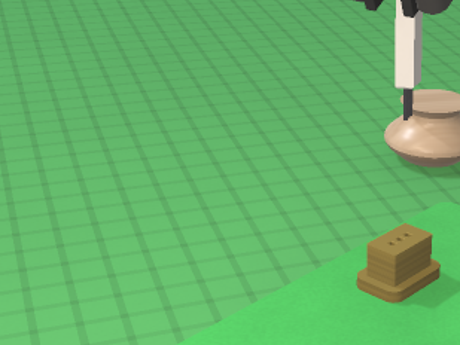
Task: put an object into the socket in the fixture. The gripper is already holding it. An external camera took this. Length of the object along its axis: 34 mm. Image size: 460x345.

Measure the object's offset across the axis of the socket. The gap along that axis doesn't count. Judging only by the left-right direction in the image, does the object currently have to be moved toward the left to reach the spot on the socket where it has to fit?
Yes
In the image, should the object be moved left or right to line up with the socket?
Left
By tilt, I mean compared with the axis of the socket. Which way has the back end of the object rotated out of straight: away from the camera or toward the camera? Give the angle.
Away from the camera, 10°
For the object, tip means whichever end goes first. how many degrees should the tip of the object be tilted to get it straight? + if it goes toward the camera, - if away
-10°
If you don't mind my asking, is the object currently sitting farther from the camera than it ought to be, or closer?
farther
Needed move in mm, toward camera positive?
1.1 mm
